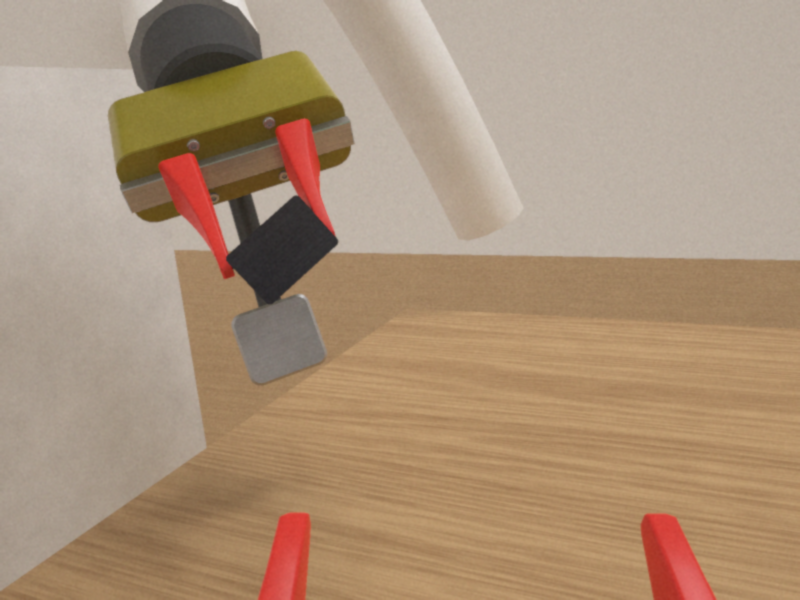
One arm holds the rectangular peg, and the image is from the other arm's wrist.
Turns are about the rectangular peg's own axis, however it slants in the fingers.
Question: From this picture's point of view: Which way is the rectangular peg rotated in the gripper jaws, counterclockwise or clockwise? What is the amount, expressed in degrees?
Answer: counterclockwise, 23°
